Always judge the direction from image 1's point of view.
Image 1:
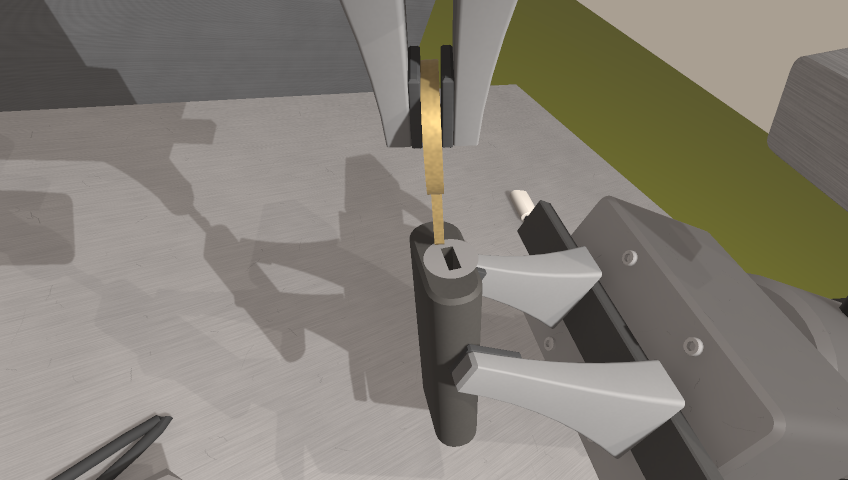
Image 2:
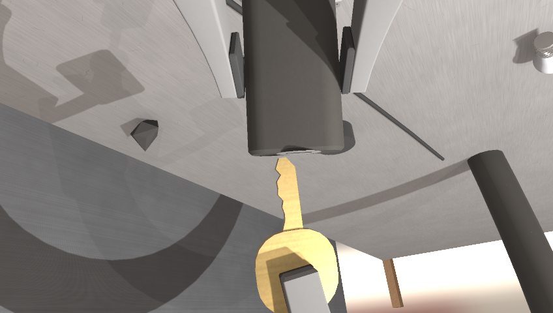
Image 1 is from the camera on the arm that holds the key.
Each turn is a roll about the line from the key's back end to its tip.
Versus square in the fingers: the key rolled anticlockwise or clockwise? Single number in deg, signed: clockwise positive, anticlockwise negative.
0
